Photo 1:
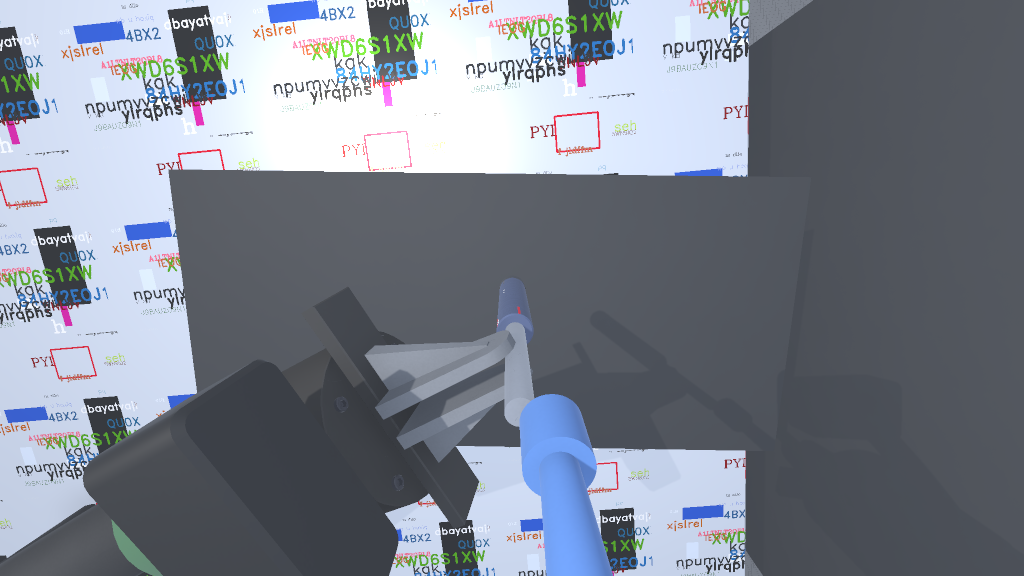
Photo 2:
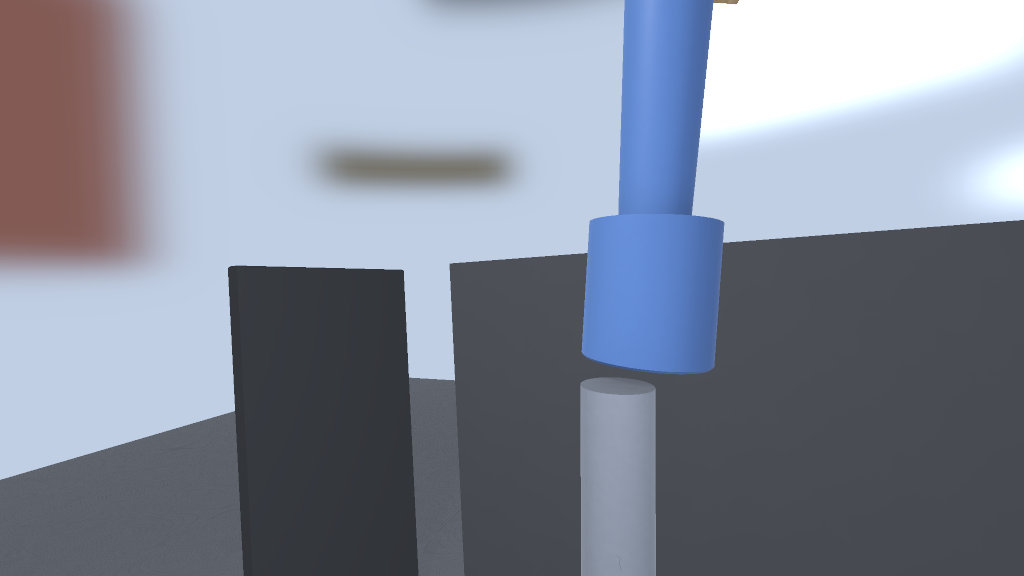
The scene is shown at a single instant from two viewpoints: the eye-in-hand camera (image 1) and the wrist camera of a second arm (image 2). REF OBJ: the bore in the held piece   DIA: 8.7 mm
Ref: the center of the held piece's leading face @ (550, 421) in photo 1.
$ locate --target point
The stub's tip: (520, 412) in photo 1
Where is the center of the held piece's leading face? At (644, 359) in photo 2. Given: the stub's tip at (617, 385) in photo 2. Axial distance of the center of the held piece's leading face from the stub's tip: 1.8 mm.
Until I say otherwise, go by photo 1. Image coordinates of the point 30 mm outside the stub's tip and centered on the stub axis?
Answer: (525, 496)
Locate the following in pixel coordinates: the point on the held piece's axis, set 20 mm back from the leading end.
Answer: (561, 479)
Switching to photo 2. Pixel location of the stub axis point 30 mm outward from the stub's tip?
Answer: (615, 114)
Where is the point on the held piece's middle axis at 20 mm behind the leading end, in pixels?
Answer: (655, 199)
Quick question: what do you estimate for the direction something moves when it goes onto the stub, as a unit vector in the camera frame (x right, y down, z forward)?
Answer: [0.01, 1.00, 0.00]
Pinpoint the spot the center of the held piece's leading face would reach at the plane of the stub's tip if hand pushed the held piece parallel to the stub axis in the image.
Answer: (644, 373)
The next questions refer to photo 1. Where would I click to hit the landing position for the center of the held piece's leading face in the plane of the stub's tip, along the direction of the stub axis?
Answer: (549, 417)
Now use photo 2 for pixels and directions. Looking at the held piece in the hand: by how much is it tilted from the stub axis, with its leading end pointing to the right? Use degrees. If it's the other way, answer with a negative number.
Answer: -4
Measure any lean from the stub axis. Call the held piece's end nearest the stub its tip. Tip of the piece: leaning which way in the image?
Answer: Left
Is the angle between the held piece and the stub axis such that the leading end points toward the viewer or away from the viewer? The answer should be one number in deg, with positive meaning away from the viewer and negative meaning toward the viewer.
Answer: 1
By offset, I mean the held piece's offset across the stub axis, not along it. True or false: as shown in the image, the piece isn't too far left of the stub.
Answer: True
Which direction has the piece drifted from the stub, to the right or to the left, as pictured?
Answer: It has drifted to the right.
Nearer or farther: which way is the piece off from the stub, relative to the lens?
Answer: Farther
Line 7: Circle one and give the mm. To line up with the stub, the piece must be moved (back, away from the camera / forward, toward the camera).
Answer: Forward, toward the camera, 7.0 mm
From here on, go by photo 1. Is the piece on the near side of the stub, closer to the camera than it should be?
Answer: No
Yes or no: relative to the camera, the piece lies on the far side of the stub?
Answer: Yes
